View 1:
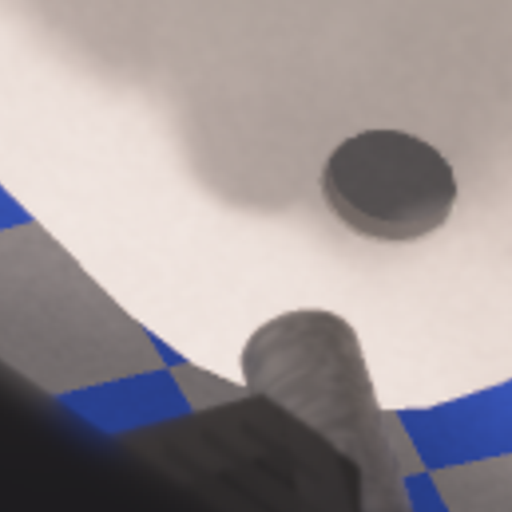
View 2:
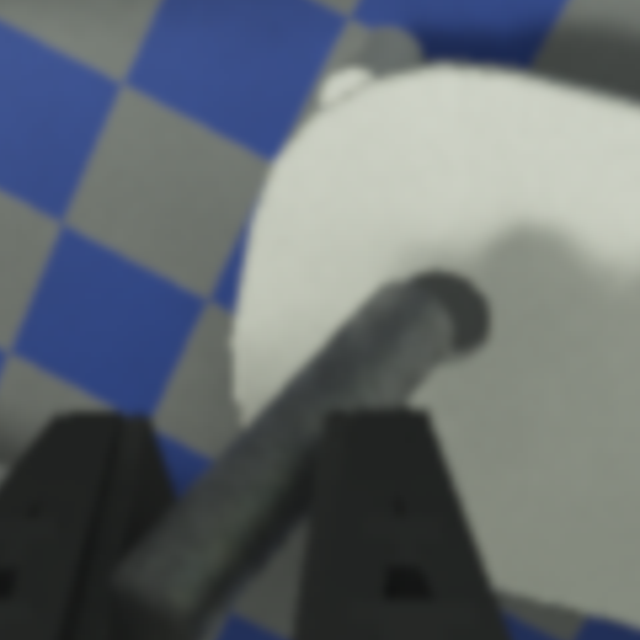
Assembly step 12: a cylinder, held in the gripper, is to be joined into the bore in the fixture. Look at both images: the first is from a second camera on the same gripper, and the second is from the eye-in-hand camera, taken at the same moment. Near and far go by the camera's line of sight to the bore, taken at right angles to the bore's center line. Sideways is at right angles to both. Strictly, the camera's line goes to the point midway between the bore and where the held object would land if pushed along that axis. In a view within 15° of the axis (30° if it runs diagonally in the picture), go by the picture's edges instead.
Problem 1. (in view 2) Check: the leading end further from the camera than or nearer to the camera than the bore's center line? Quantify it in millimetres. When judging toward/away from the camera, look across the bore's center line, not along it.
nearer, 4.5 mm
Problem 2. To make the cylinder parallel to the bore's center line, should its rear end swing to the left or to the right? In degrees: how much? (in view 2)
right, 13 degrees
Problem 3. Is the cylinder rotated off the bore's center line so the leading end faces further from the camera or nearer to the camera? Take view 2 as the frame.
nearer
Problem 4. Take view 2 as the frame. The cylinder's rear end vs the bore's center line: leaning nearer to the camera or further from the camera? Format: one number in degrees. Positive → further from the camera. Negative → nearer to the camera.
18
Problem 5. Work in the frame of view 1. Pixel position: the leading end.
(299,354)
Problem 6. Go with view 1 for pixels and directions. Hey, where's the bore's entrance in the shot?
(389,188)
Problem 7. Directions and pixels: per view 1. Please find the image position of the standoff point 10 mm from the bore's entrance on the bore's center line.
(360,301)
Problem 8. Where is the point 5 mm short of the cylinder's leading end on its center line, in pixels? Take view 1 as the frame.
(318,419)
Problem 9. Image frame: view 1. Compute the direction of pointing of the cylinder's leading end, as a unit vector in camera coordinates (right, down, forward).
[-0.20, -0.75, 0.63]
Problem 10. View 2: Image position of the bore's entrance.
(439,318)
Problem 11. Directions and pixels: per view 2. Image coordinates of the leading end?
(411,322)
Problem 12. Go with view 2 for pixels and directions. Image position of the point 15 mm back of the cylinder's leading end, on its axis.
(286,460)
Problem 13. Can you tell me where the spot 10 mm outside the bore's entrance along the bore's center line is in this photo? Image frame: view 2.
(411,383)
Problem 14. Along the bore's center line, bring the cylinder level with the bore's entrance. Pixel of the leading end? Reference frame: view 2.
(441,257)
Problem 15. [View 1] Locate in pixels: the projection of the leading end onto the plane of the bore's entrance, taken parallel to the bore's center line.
(333,235)
